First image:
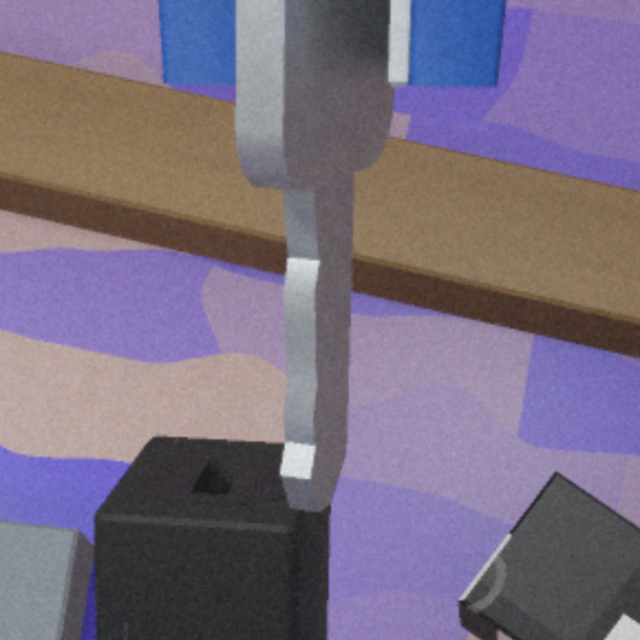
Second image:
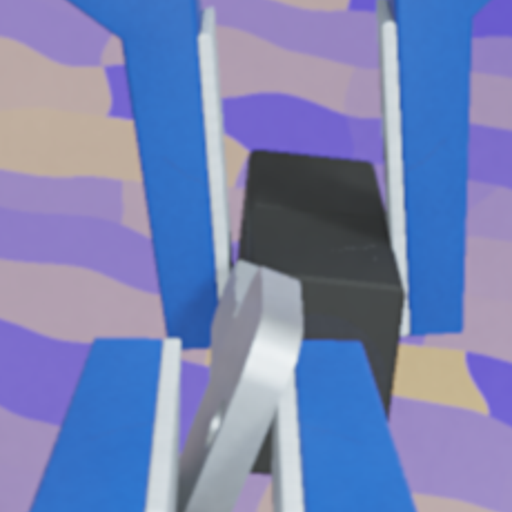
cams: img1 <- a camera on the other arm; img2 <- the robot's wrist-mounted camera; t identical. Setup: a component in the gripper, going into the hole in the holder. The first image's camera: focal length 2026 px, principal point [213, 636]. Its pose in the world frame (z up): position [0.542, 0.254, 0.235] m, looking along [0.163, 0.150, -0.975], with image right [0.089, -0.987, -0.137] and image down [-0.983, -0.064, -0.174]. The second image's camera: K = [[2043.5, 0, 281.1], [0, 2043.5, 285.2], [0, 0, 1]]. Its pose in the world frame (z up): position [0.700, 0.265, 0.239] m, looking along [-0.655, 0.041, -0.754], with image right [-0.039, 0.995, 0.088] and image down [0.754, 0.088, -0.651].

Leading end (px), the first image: [310, 505]
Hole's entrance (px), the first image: [218, 477]
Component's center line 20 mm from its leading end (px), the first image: [316, 224]
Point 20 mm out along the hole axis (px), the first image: [219, 215]
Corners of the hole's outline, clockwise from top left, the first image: [209, 460], [245, 462], [227, 495], [189, 493]
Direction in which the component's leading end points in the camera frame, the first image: [0.00, 0.92, 0.38]
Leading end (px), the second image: [238, 283]
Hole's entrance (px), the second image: [315, 381]
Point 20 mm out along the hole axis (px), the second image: [322, 459]
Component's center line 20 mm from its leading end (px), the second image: [237, 352]
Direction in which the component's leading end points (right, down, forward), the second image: [-0.01, -0.29, 0.96]
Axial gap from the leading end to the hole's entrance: 1.4 mm
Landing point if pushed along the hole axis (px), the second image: [238, 278]
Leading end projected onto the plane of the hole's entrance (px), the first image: [310, 524]
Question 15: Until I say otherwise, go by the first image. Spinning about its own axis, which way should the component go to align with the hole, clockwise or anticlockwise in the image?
It should go anticlockwise.
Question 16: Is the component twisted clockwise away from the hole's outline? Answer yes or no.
Yes
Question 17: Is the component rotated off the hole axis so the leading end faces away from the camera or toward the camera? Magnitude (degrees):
0.0°
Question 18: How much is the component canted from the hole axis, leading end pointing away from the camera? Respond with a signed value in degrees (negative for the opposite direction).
0.0
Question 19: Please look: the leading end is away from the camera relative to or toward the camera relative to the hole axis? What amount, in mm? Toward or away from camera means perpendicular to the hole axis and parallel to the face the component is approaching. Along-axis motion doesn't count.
Toward, 10.6 mm
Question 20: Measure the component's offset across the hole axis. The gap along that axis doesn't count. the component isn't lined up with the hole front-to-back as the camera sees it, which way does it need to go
back, away from the camera
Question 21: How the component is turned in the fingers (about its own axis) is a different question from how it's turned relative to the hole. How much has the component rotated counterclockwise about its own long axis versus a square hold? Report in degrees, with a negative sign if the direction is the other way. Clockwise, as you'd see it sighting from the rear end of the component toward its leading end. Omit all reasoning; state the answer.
-20.5
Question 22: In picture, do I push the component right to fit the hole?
No
